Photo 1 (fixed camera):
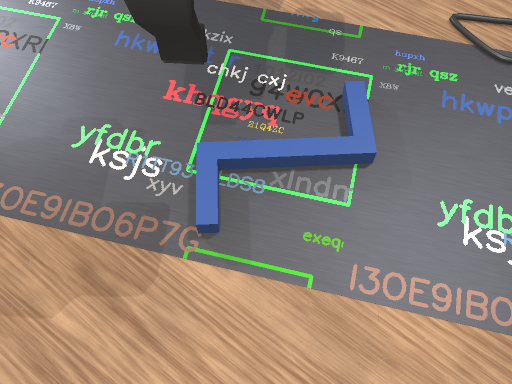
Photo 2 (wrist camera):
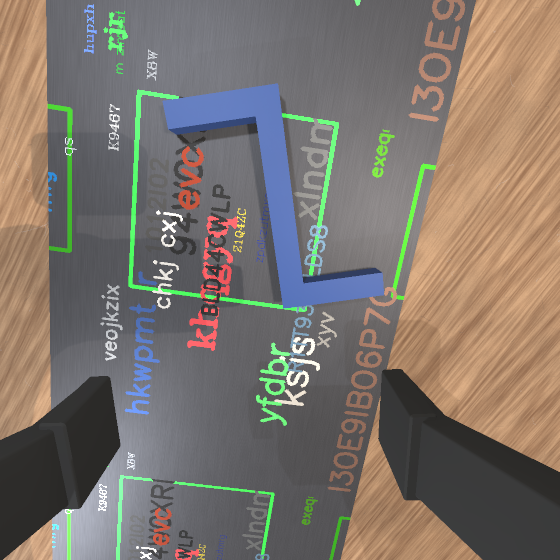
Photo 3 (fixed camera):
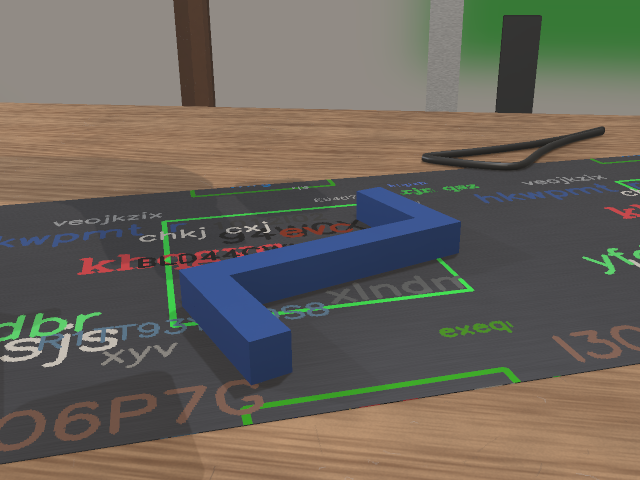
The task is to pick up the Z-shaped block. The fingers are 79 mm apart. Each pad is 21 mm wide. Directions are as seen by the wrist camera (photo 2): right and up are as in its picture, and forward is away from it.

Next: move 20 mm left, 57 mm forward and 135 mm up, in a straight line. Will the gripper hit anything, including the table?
No.

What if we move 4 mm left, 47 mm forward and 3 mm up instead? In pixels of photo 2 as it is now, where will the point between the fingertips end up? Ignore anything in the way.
(248, 360)

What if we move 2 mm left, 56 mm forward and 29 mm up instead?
(256, 300)

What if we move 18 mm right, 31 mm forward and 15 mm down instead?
(301, 415)

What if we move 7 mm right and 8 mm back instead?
(270, 419)

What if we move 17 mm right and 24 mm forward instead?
(301, 383)

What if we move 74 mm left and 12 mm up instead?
(3, 369)

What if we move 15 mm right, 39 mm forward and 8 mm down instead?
(293, 392)

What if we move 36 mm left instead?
(126, 408)
